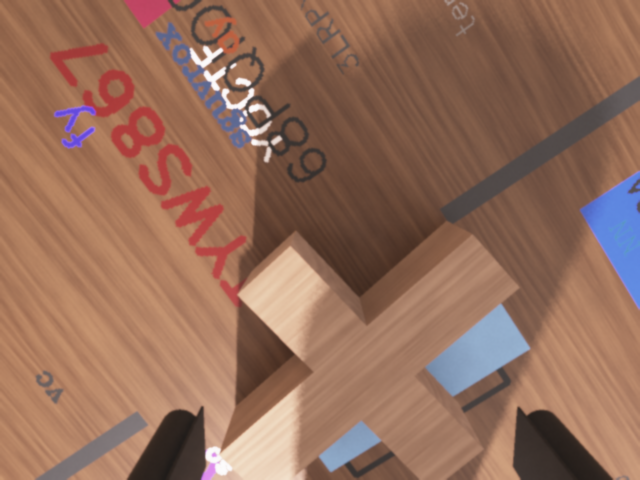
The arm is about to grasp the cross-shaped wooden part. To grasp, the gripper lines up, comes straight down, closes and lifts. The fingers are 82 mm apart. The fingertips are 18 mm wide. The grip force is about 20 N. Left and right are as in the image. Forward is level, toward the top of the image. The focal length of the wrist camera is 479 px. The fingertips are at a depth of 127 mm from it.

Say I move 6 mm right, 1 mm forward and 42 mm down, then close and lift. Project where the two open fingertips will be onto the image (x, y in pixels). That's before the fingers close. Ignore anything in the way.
[250, 366] and [484, 366]

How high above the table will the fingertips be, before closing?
29 mm

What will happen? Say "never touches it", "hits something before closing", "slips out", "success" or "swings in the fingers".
success

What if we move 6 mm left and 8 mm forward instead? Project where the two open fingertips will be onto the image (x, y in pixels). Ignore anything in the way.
[180, 409] and [492, 409]

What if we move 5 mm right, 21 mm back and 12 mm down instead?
[235, 479] and [511, 479]

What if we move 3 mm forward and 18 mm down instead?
[219, 394] and [491, 394]

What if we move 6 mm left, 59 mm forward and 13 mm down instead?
[186, 208] and [489, 207]

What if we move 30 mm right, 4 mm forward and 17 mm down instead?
[319, 391] and [593, 391]

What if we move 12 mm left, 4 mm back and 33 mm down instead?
[194, 390] and [439, 391]
